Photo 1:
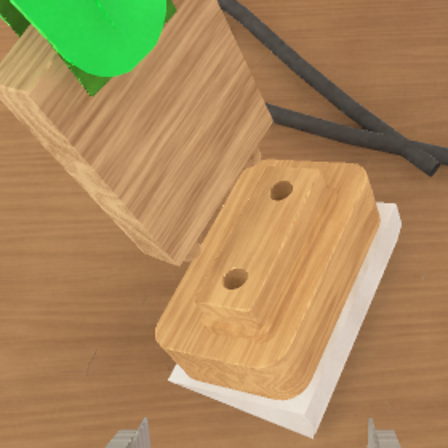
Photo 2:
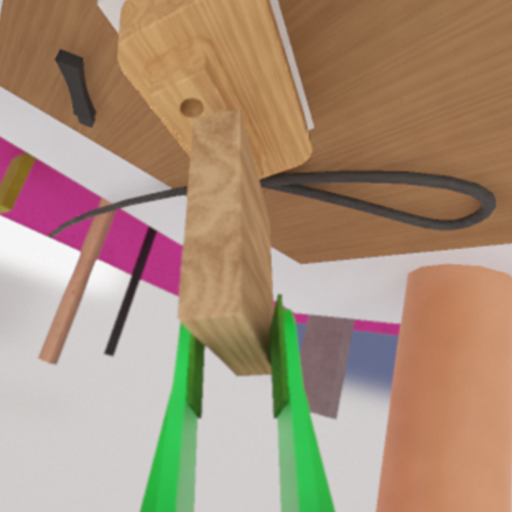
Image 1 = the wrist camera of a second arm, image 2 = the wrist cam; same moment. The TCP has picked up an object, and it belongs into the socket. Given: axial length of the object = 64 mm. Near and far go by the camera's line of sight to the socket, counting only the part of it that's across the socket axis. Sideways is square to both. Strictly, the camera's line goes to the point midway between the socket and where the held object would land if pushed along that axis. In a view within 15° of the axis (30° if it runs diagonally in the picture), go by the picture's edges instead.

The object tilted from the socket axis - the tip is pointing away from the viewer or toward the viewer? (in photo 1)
away
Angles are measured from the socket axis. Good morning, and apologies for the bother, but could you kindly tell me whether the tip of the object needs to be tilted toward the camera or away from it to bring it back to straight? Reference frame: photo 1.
Toward
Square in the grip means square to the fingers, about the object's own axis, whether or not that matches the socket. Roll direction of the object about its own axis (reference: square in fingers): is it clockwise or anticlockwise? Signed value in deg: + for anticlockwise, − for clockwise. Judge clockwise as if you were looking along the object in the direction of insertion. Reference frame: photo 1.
13
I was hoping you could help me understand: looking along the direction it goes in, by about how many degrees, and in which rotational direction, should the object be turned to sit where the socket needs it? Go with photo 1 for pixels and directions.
9° counterclockwise
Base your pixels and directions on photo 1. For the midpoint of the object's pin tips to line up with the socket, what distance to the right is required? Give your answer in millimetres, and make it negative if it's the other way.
4.9
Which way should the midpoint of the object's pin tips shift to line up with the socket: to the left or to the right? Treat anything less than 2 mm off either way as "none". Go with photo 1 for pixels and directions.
right
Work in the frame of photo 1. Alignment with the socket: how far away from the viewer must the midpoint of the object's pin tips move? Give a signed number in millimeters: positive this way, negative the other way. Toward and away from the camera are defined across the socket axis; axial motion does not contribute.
-5.6
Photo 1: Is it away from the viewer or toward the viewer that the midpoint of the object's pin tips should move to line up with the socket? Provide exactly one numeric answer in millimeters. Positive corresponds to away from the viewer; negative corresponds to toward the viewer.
-5.6
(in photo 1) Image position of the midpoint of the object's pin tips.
(222, 205)
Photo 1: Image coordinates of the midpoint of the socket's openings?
(258, 232)
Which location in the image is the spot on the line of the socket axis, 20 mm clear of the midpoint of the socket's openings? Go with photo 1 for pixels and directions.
(229, 179)
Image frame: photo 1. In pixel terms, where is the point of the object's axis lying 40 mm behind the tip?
(146, 91)
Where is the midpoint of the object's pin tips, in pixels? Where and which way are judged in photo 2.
(238, 159)
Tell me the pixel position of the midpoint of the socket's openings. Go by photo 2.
(215, 143)
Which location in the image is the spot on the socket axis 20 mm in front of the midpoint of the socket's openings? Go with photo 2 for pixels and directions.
(219, 191)
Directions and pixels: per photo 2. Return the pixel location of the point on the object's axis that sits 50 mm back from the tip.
(238, 300)
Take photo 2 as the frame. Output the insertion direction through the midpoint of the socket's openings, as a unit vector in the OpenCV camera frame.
[-0.09, -0.91, 0.40]
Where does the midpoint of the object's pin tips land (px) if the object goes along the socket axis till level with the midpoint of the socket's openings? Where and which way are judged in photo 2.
(235, 136)
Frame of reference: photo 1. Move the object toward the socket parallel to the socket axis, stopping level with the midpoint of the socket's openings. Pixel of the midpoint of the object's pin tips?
(236, 230)
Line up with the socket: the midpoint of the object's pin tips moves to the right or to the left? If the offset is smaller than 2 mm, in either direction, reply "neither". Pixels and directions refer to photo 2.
left
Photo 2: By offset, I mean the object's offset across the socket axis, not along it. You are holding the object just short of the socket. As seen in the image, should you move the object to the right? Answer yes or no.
No
